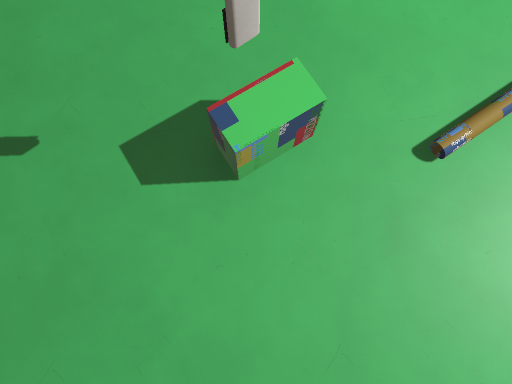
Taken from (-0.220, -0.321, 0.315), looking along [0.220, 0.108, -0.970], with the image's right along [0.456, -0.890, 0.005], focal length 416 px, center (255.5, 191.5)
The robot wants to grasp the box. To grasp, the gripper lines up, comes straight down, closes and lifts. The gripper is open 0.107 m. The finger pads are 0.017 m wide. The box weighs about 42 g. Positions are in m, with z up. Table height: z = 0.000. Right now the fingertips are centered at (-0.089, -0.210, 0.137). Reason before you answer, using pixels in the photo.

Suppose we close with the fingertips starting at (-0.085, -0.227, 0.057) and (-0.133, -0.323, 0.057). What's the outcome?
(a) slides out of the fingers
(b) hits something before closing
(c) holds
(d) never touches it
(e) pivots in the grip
Open fingertips: (222, 55) and (318, 173)
Their height above the table: 0.057 m
Way in: clear.
The fingers overlap it by 0.007 m from their tips.
Width at the pads: 0.037 m
Once gripped, the pads press on it head-on.
Weight: about 42 g
Center of mass: (265, 123), 0.001 m horizontally from the middle of where it's gripped
The pads can hold that.
Answer: c
